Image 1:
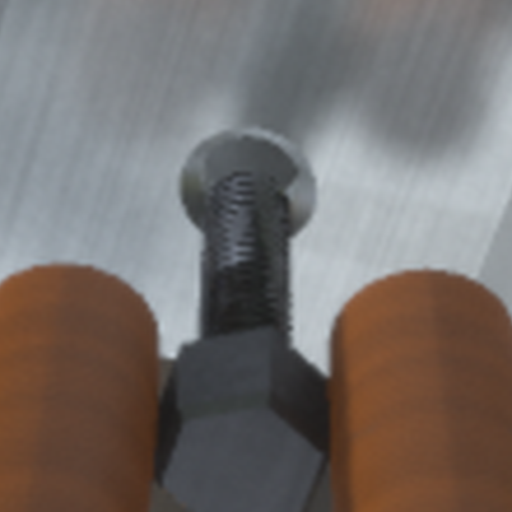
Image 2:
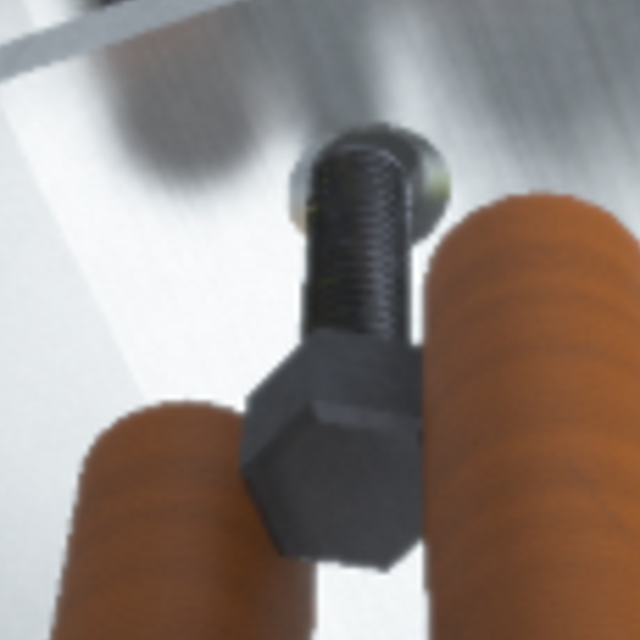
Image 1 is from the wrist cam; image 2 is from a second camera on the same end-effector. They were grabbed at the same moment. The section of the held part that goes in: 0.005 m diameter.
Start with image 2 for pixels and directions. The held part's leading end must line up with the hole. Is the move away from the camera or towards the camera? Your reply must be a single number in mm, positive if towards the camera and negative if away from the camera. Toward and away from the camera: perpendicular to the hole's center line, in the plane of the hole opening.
-1

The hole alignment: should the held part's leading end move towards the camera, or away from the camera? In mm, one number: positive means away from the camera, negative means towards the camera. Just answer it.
+1

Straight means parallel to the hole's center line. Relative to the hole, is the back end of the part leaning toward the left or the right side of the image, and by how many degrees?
Toward the left side, 5 degrees

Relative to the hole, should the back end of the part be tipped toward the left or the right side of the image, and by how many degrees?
Toward the right side, 5 degrees

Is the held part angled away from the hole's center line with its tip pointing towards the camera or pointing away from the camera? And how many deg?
1 degree away
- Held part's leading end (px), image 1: (247,205)
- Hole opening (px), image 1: (248,189)
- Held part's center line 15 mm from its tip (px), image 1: (243,383)
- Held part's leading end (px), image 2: (359,186)
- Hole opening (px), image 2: (368,193)
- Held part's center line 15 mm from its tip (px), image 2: (353,395)
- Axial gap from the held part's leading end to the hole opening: 0 mm
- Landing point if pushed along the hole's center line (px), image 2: (359,182)
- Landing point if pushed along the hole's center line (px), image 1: (247,202)
